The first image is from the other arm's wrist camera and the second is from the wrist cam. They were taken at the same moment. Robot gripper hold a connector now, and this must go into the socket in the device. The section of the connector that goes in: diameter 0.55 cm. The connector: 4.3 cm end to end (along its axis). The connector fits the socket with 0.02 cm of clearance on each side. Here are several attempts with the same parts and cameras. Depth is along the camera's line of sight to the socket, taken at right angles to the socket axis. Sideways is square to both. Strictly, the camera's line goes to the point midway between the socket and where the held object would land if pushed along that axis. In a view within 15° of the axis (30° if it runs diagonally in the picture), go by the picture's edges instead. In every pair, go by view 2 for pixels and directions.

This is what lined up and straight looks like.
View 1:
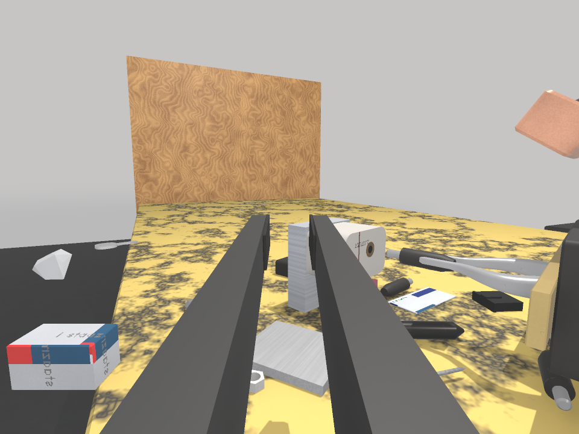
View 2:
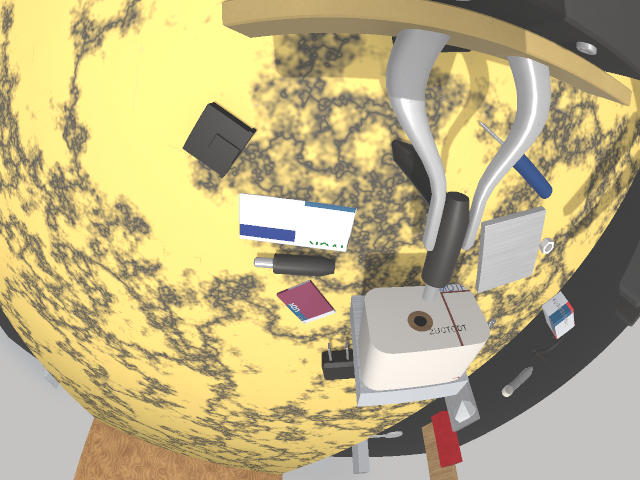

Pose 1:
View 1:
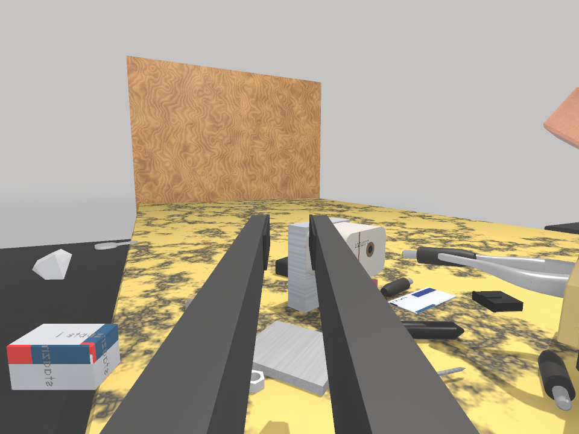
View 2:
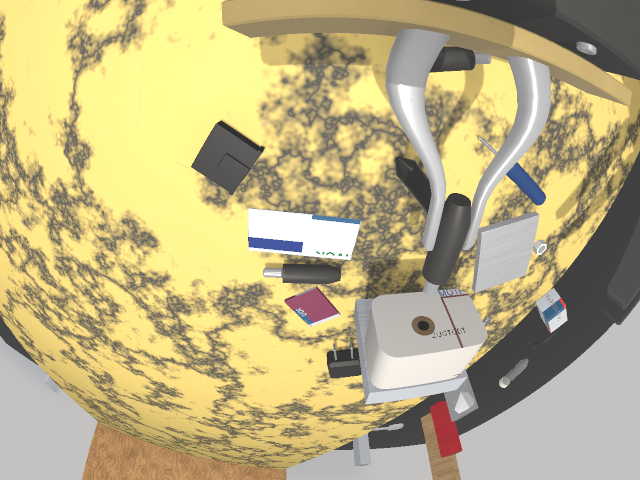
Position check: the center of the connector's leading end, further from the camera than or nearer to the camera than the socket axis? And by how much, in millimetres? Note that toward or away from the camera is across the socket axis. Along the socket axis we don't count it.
nearer, 2.2 mm
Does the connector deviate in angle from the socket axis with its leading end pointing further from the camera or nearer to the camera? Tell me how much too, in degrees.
further, 6.0°
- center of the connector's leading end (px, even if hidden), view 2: (429, 292)
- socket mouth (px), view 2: (423, 325)
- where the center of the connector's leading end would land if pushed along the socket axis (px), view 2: (416, 327)
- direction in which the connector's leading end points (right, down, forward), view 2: [0.06, 0.75, 0.66]

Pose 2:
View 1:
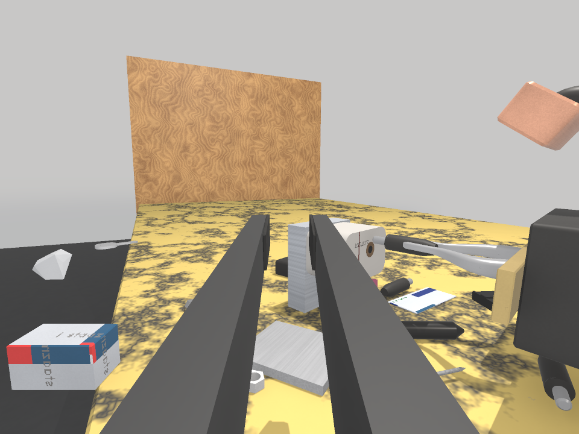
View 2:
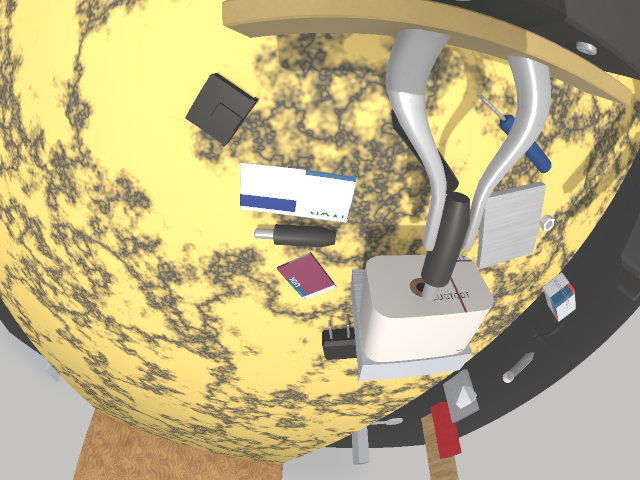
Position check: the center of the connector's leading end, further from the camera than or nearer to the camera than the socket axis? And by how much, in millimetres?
nearer, 6.8 mm
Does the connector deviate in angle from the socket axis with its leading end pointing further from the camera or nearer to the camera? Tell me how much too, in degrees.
0.0°
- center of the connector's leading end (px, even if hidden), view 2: (427, 297)
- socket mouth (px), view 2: (422, 287)
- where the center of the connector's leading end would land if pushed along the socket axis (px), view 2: (426, 301)
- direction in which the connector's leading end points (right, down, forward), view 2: [0.02, 0.81, 0.59]

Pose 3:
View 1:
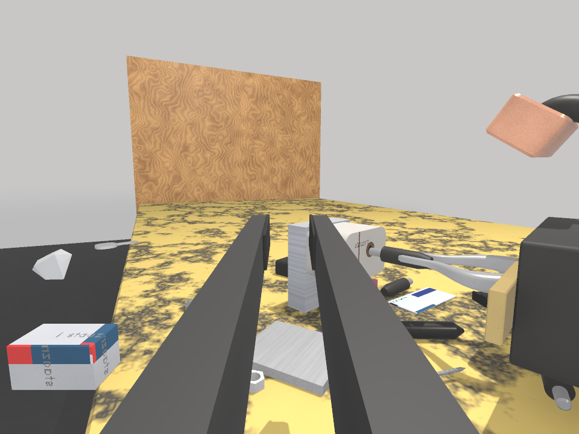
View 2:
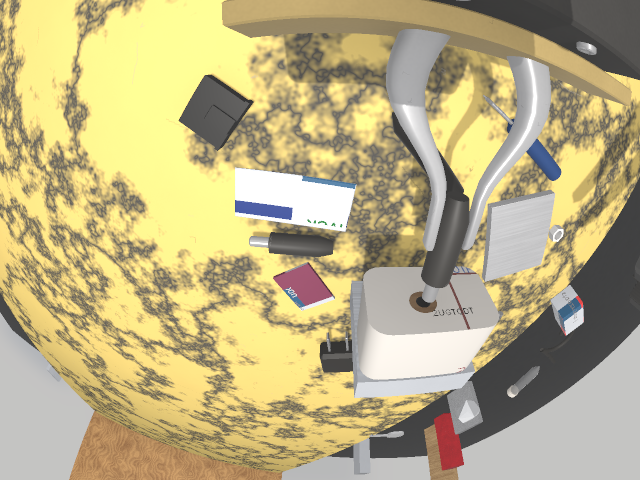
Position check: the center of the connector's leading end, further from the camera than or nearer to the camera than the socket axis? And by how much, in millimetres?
further, 1.5 mm
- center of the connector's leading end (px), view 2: (428, 298)
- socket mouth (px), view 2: (423, 302)
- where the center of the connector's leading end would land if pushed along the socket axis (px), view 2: (427, 300)
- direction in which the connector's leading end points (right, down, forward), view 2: [0.01, 0.83, 0.56]

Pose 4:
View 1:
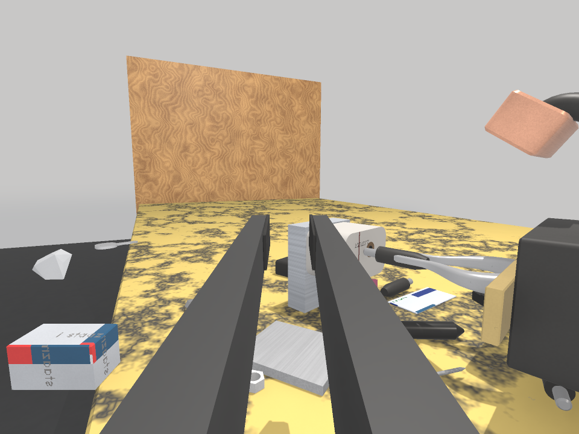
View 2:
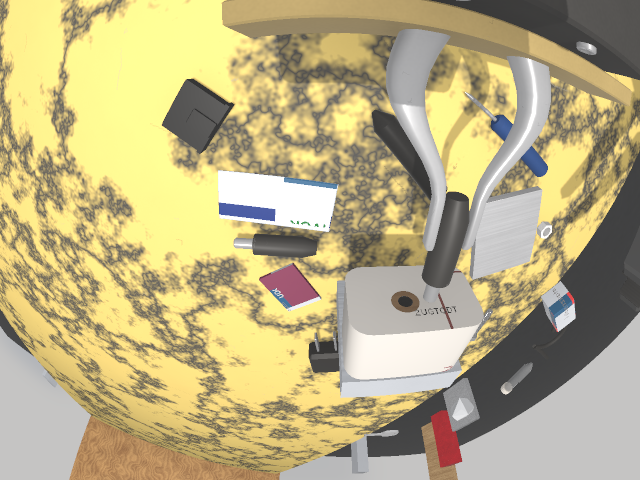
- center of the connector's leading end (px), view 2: (429, 298)
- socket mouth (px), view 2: (405, 301)
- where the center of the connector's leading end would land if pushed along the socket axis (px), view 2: (428, 301)
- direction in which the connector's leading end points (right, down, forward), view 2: [0.03, 0.83, 0.56]
